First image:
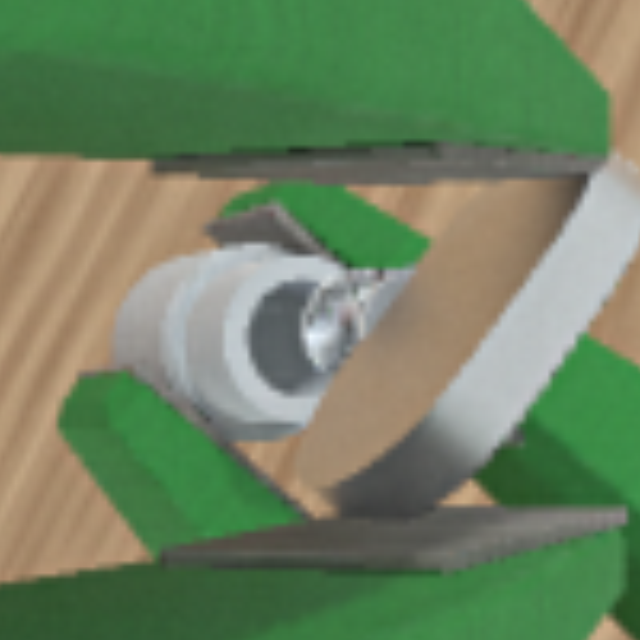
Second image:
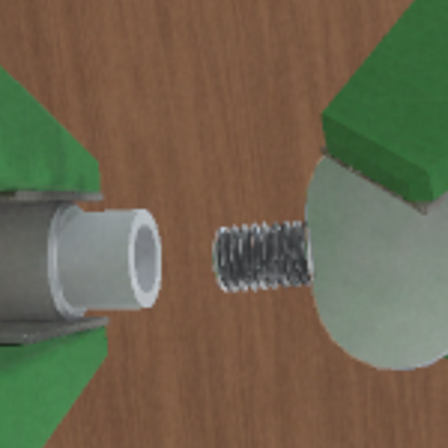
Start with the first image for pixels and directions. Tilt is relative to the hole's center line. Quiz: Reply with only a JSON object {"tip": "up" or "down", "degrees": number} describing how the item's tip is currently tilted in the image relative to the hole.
{"tip": "up", "degrees": 2}
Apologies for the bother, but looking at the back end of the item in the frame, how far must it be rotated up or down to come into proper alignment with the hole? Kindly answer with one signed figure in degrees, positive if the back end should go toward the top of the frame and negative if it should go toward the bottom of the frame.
+2°
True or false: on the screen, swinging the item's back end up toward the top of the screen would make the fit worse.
False
